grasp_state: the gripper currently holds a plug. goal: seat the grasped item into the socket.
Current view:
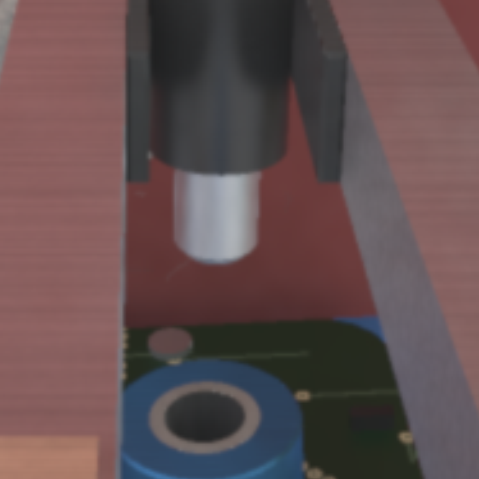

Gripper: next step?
Swing the plug's rear end 4° left, pivoting on its tip. Shift the plug 2 mm left and 2 mm towards the camera. Then guide it straight in.
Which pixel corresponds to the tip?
(215, 249)
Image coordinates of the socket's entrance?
(204, 416)
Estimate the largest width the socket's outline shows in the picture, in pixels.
82 px
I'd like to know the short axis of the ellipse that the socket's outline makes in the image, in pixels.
52 px
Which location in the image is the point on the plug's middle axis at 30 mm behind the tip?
(220, 16)
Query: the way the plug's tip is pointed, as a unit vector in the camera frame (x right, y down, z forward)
[0.00, 0.94, 0.35]
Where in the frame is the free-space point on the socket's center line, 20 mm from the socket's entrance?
(196, 280)
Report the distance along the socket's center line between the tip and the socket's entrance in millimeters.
23 mm
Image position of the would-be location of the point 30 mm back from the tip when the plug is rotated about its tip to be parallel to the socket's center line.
(203, 19)
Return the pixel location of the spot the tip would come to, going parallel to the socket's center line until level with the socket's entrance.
(223, 404)
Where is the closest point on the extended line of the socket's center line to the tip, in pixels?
(195, 260)
